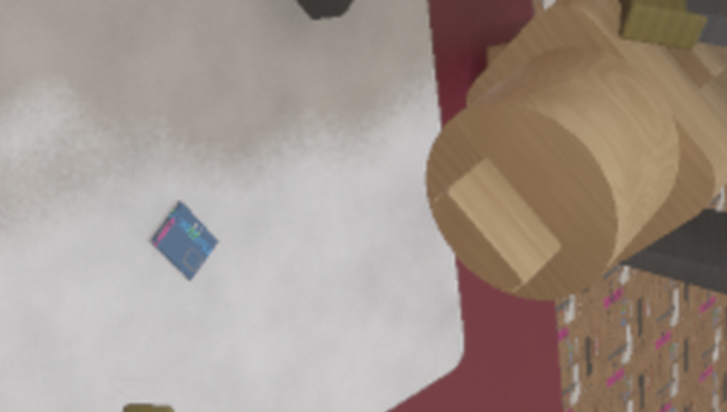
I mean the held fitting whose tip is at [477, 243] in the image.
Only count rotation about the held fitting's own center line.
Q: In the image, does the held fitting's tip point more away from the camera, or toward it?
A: toward

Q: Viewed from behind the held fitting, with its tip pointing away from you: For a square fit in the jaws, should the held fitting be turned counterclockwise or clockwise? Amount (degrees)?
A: clockwise, 26°
